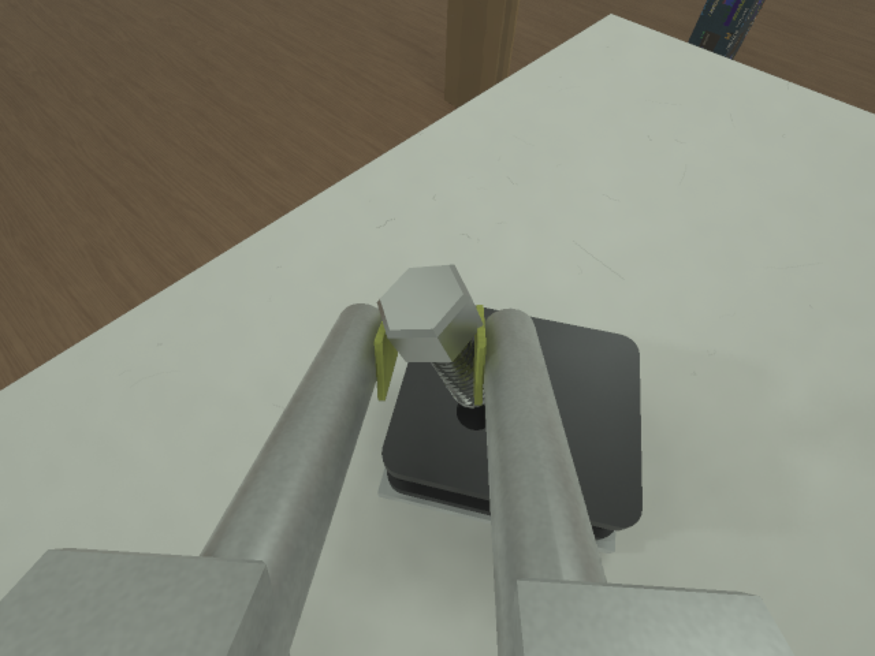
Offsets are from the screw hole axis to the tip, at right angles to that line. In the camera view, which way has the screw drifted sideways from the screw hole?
To the left
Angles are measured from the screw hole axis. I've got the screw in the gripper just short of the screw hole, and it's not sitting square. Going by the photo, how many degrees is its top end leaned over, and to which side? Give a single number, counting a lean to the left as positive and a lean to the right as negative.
21°
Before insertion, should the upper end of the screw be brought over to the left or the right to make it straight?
right
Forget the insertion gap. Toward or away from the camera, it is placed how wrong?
Too much toward the camera
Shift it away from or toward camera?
Away
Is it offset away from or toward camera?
Toward
